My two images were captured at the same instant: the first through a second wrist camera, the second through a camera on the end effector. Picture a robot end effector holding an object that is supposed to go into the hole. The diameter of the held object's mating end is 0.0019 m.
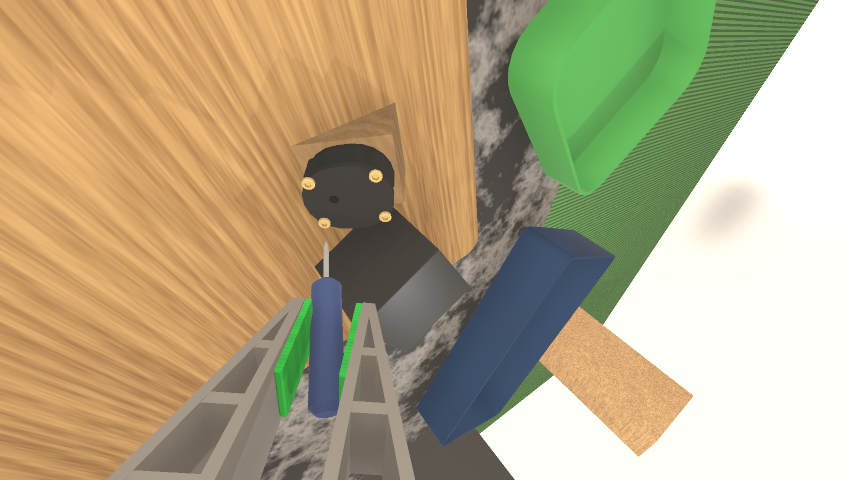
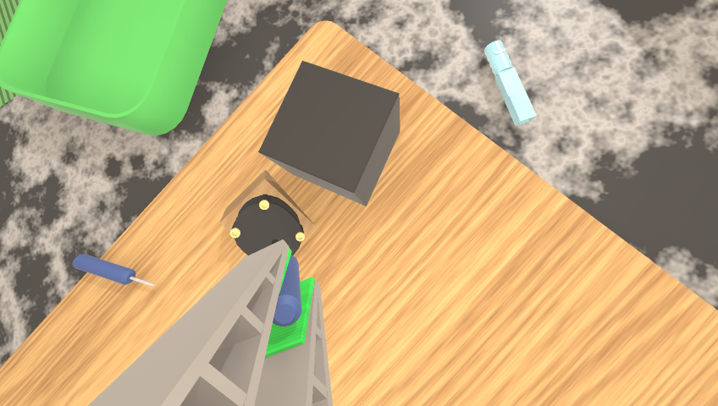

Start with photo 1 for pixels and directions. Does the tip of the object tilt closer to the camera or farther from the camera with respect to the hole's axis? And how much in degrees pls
Closer, 1°
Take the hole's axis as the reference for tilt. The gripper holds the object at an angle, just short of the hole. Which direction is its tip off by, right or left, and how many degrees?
Left, 8 degrees
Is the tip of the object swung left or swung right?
It's swung left.
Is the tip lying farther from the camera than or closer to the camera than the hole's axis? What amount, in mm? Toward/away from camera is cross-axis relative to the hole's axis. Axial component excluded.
Farther, 6.5 mm
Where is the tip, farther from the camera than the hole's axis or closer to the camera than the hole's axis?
Farther
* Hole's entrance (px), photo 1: [333, 199]
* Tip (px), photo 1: [326, 241]
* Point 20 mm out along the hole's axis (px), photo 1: [326, 234]
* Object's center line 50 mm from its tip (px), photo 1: [326, 368]
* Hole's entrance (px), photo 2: [275, 242]
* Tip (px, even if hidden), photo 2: [287, 251]
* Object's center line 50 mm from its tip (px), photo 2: [285, 295]
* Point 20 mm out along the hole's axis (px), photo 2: [275, 258]
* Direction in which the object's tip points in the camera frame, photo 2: [-0.20, -0.13, 0.97]
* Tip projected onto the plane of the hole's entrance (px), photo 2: [286, 237]
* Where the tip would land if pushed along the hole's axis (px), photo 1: [332, 211]
